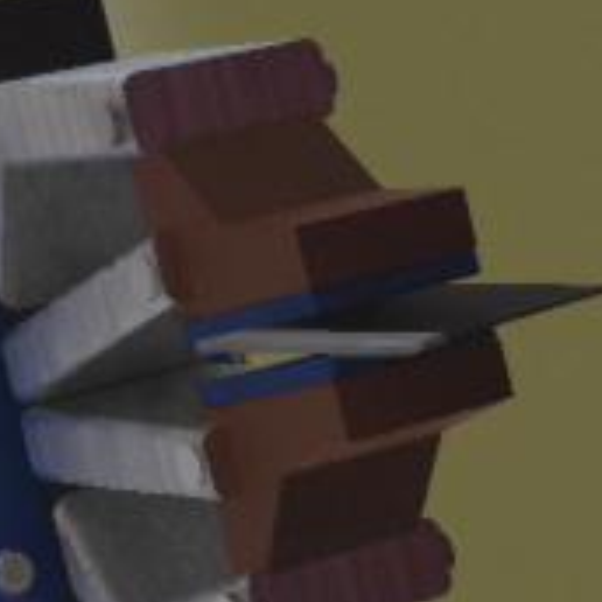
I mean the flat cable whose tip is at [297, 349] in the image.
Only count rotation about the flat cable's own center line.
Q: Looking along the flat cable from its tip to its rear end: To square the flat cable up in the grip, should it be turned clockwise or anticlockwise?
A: anticlockwise
